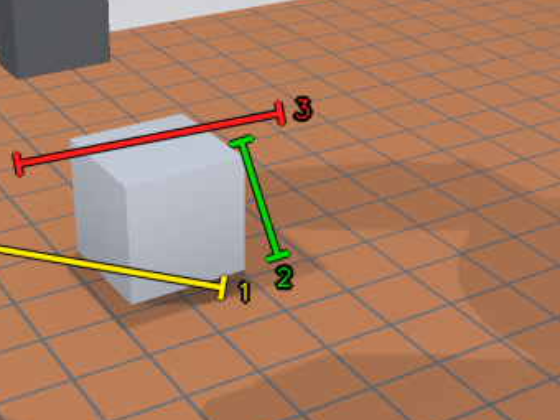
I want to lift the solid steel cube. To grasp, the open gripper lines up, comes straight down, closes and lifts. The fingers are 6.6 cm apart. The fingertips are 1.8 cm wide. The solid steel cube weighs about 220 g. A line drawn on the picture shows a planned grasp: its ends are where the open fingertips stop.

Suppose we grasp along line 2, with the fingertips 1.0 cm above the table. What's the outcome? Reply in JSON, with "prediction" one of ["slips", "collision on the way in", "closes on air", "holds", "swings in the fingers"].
{"prediction": "slips"}
